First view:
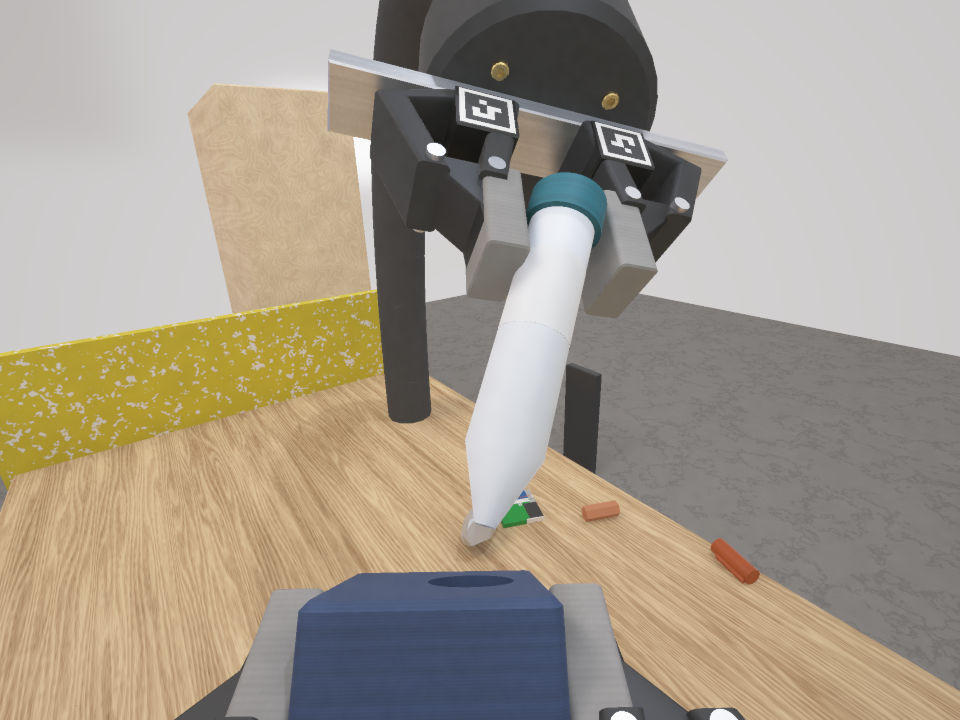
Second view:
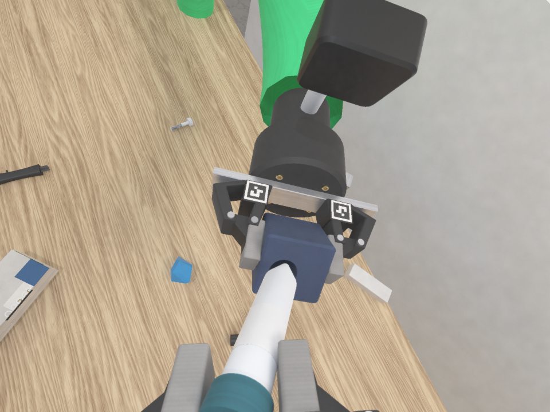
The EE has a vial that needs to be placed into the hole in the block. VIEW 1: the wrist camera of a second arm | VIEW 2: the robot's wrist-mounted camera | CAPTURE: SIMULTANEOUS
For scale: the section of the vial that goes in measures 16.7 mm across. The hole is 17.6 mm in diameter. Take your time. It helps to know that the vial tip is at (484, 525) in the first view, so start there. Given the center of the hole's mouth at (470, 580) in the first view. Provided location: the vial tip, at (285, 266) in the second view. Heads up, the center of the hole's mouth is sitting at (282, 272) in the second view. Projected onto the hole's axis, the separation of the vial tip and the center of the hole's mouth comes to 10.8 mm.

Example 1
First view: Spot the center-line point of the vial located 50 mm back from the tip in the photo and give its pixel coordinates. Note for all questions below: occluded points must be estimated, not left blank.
(541, 308)
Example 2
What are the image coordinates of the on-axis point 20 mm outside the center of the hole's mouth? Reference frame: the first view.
(470, 480)
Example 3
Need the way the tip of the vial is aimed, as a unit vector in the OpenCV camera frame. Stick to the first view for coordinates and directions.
[-0.27, 0.87, -0.40]
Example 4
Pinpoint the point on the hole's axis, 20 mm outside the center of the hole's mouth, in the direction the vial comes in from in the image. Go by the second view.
(287, 293)
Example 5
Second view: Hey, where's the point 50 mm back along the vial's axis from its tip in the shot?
(261, 336)
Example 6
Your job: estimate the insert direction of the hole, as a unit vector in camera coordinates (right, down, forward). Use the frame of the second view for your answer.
[-0.09, -0.30, 0.95]
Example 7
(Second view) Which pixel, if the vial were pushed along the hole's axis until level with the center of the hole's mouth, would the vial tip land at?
(283, 257)
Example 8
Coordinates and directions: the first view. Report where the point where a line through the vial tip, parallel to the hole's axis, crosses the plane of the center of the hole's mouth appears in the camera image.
(485, 588)
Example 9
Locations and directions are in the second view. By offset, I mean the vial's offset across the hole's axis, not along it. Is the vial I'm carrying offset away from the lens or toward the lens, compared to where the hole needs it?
It's offset toward the lens.
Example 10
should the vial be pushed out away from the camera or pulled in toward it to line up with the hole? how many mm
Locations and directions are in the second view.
pushed out away from the camera, 10.4 mm
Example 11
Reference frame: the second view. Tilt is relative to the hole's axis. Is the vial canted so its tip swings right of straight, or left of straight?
Right
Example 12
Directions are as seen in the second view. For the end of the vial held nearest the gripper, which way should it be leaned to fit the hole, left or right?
right
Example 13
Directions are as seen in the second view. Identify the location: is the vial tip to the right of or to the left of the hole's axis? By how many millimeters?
right, 2.1 mm
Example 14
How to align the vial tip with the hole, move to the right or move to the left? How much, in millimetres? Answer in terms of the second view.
left, 2.1 mm
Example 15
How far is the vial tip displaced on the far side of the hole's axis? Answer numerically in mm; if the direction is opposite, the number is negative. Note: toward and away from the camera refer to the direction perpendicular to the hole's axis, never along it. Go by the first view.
-10.2
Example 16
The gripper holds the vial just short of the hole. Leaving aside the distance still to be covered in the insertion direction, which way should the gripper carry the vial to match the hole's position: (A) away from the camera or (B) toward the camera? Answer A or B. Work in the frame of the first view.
A
